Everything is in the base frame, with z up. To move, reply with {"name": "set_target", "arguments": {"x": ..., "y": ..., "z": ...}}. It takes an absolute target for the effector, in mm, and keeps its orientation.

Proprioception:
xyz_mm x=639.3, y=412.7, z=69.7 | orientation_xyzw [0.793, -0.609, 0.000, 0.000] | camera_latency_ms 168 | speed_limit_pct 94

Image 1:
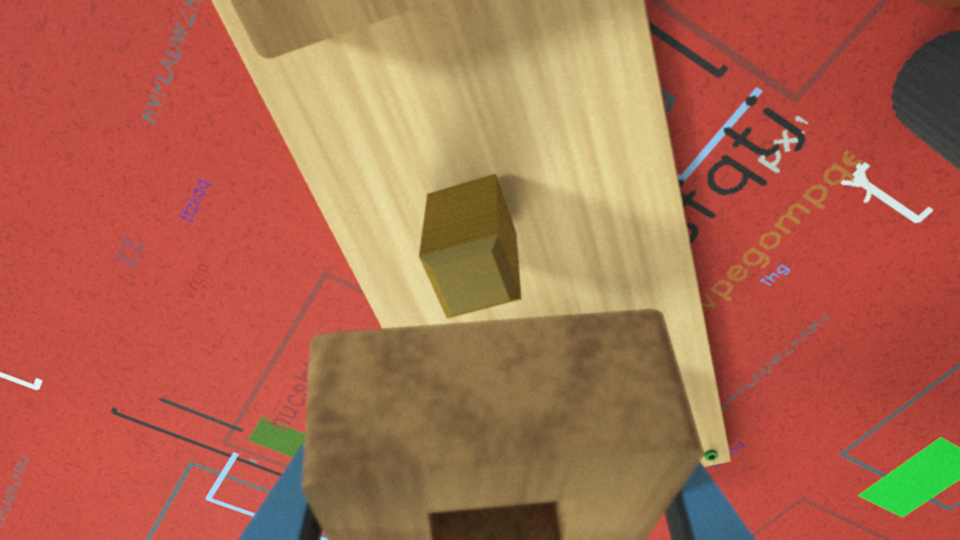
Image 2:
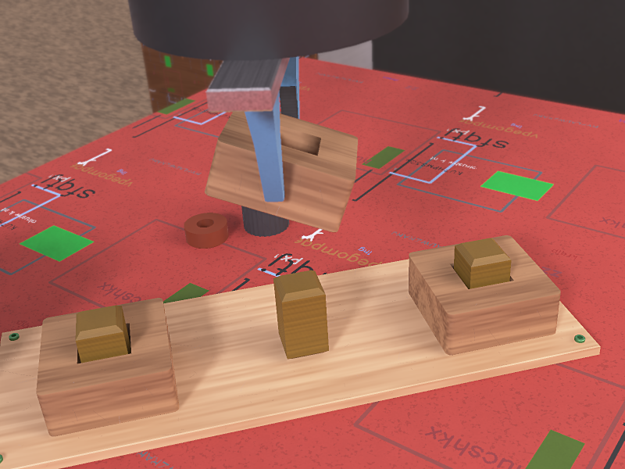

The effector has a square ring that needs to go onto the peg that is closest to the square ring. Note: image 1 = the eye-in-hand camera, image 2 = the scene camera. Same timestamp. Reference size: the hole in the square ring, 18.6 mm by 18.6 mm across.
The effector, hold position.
{"name": "set_target", "arguments": {"x": 639.3, "y": 412.7, "z": 69.7}}

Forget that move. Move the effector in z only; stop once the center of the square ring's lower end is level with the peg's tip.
{"name": "set_target", "arguments": {"x": 639.3, "y": 412.7, "z": 32.7}}

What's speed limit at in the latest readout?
94%
